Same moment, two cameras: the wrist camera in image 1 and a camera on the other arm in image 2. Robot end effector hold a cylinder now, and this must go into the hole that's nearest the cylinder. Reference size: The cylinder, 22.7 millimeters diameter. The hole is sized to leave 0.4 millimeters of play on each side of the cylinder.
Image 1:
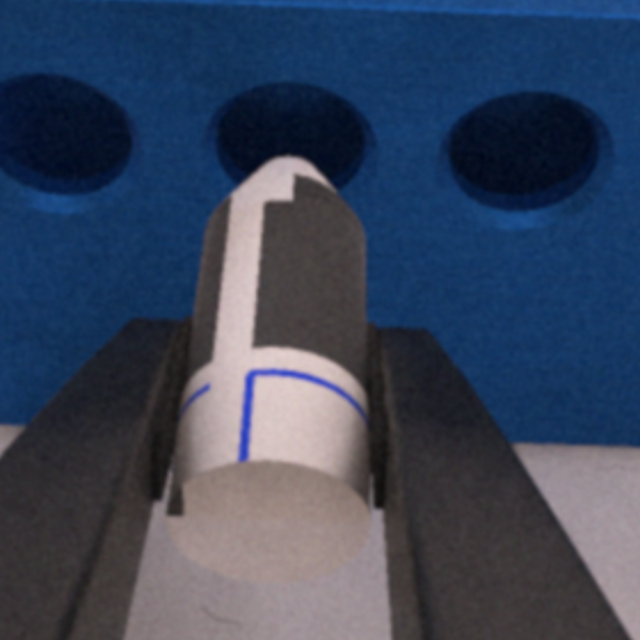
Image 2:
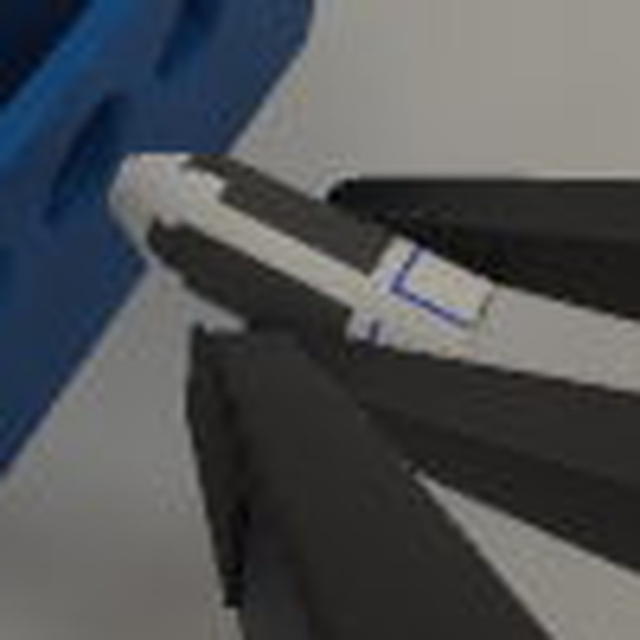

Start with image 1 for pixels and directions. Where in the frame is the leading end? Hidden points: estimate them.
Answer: x=288, y=181

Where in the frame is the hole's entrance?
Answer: x=289, y=154

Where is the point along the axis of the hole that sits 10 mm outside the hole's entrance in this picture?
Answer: x=287, y=197

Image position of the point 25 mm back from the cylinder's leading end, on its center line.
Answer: x=281, y=302

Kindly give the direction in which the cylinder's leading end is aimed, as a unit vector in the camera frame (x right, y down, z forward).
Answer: [0.02, -0.60, 0.80]

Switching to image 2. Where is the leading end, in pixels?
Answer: x=121, y=181

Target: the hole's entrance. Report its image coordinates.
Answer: x=88, y=164

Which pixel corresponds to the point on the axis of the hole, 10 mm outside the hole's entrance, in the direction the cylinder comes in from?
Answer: x=141, y=191

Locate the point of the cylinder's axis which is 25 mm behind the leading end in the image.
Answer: x=260, y=251

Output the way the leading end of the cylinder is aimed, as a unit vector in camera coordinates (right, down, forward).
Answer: [-0.84, -0.40, 0.36]

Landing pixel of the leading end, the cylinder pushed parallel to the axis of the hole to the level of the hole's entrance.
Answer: x=88, y=164

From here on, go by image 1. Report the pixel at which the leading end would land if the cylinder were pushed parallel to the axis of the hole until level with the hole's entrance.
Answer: x=290, y=155
